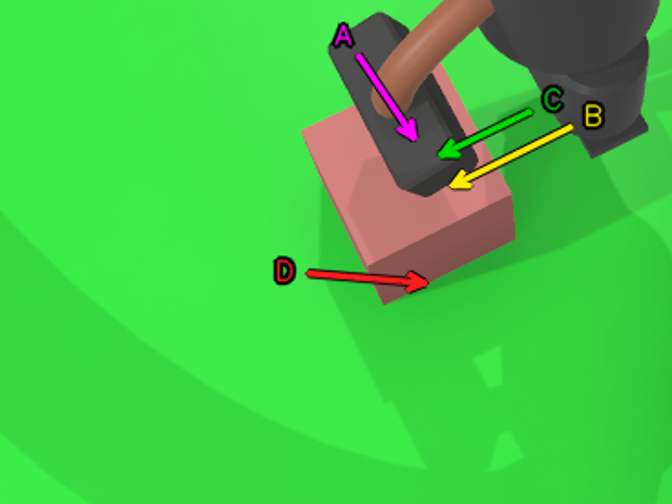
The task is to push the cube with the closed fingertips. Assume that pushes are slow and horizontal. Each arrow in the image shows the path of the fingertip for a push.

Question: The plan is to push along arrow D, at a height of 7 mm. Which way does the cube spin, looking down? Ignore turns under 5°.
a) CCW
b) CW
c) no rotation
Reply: a
